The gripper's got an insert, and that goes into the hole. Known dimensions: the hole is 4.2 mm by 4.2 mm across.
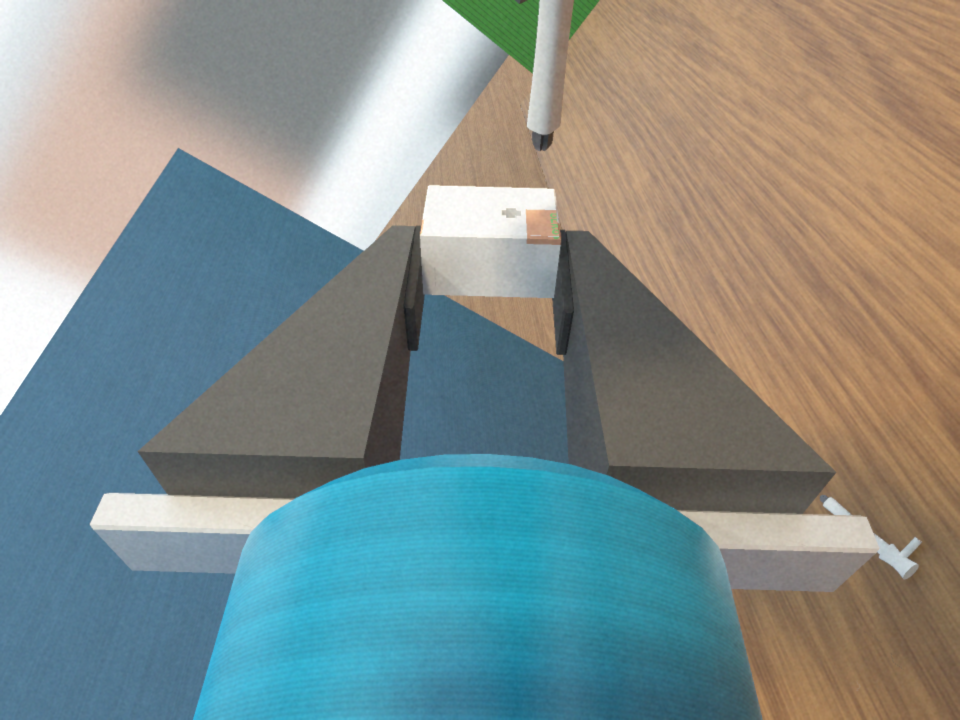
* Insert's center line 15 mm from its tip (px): (549, 72)
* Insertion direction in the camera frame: [-0.02, 0.72, 0.69]
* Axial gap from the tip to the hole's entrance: 18 mm
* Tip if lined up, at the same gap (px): (515, 135)
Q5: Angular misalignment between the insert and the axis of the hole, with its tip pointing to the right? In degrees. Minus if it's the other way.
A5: -1
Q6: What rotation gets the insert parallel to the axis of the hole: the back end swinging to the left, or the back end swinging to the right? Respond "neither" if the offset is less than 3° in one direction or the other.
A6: neither
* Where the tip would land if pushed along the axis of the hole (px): (534, 226)
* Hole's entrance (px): (511, 213)
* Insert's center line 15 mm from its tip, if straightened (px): (548, 67)
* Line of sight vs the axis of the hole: 59°
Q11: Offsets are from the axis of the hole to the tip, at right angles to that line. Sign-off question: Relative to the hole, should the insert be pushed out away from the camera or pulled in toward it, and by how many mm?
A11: Out away from the camera, 5 mm
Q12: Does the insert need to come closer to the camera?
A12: No.
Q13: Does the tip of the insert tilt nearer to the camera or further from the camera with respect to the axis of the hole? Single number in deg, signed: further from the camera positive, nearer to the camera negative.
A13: +7
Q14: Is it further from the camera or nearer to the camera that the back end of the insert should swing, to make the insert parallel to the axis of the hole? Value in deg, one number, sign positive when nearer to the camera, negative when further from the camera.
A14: -7
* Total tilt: 7°
